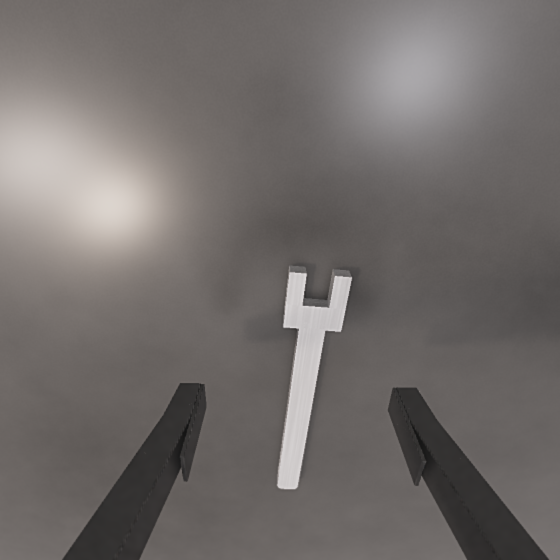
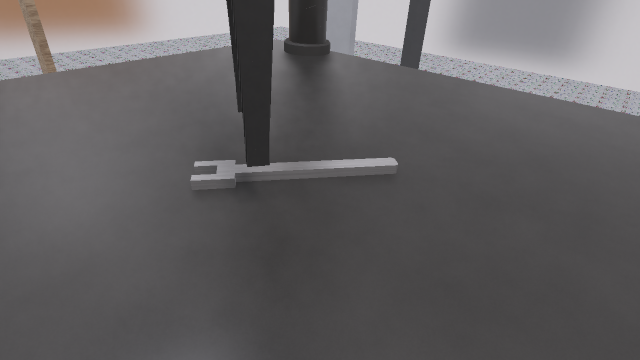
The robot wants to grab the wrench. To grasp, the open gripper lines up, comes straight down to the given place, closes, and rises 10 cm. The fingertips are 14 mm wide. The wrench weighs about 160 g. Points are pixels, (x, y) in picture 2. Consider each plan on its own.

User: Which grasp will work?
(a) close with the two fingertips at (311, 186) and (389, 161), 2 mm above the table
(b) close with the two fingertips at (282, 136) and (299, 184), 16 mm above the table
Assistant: (a)

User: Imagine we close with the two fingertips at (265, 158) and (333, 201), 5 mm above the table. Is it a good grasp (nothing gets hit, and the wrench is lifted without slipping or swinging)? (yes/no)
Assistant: yes

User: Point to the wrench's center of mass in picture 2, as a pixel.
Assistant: (290, 170)

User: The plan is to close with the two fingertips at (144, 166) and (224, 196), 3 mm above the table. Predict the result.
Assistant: A finger catches its edge, and pushes it aside.

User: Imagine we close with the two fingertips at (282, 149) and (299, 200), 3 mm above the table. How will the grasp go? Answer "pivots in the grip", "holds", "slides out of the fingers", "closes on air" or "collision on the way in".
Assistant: holds

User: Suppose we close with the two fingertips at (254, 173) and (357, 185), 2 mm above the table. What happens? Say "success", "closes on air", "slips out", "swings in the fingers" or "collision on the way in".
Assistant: collision on the way in

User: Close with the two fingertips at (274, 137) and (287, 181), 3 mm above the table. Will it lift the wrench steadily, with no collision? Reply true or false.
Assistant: true

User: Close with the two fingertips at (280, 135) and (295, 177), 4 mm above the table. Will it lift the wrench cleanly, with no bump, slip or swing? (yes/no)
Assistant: yes

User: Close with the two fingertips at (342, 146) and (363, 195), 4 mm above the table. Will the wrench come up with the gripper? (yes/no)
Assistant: yes
